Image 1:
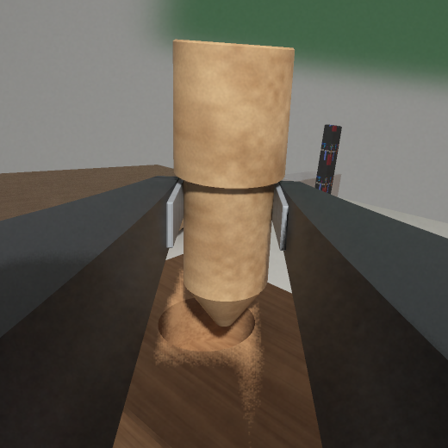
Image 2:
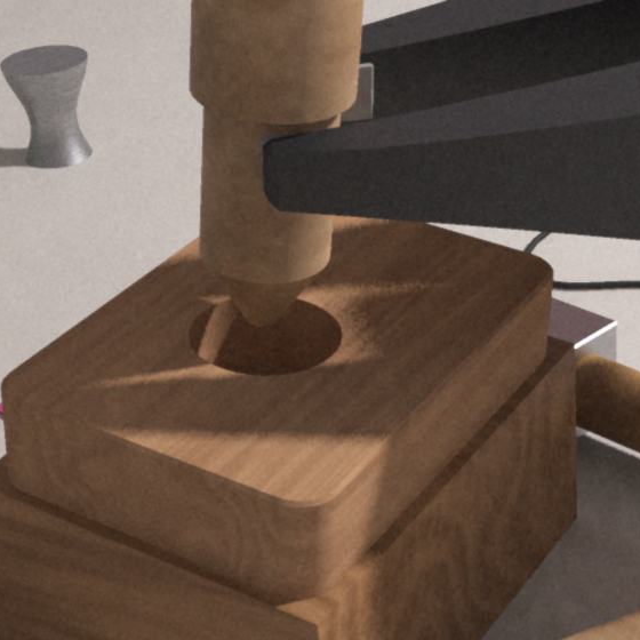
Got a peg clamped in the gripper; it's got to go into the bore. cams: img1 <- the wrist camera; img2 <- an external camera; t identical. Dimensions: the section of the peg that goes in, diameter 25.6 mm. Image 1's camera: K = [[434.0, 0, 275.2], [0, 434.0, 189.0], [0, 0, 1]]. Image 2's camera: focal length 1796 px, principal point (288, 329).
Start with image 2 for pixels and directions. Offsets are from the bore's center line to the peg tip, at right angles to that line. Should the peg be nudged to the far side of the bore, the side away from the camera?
No
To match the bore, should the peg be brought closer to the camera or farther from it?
Closer
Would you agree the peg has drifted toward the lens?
No
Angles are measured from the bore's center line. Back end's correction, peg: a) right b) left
b
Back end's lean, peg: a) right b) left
a
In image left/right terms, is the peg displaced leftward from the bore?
Yes
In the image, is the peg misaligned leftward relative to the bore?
Yes
